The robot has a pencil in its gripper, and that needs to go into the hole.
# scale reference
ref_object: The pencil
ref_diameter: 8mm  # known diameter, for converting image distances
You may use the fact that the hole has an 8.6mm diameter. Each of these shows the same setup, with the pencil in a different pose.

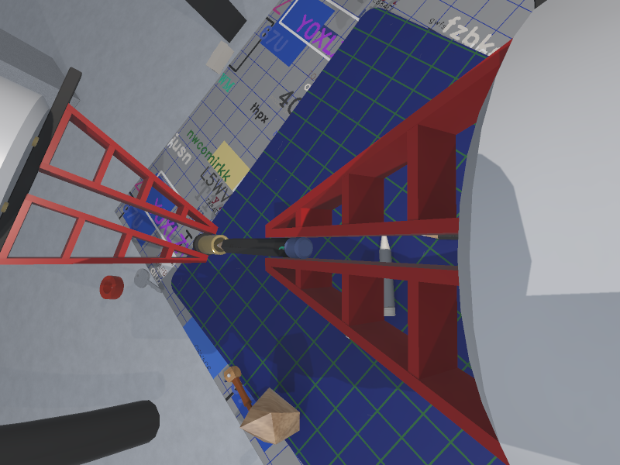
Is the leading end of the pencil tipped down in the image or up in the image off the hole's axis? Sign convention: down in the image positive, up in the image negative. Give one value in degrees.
0
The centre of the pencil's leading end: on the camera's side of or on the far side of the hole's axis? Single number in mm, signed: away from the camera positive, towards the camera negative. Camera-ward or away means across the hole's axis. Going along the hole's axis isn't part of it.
-5.8
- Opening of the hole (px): (221, 244)

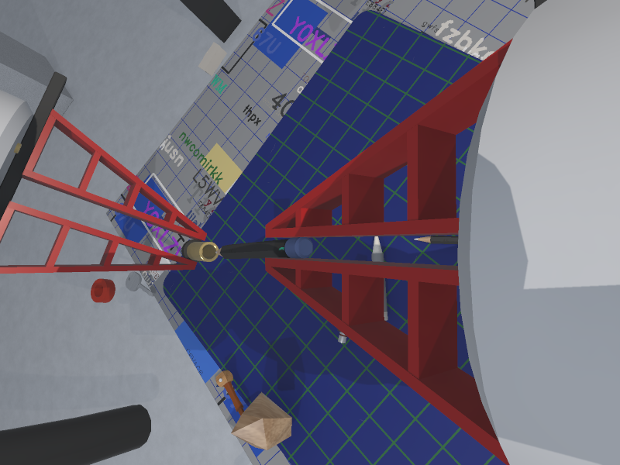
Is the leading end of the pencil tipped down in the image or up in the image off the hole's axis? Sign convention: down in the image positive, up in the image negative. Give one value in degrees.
2
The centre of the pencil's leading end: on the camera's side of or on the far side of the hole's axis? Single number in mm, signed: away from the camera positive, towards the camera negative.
-0.1
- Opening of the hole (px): (209, 251)
